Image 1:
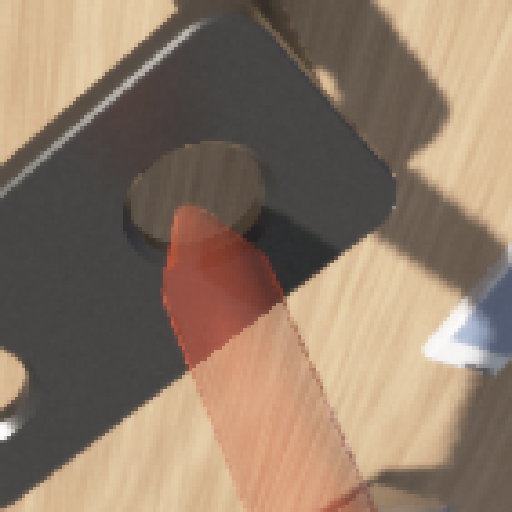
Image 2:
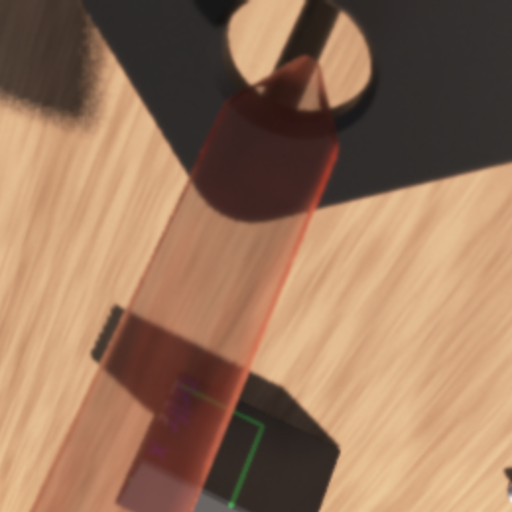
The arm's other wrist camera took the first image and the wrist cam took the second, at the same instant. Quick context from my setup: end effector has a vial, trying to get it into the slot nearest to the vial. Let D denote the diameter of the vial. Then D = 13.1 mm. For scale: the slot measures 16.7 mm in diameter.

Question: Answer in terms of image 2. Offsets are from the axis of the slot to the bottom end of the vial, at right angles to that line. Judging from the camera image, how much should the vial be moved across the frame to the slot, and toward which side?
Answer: 2 mm toward the left
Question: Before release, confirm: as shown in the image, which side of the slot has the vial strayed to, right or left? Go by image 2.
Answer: Right
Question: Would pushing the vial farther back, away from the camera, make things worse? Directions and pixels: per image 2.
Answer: No
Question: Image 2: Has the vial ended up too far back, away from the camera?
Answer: No
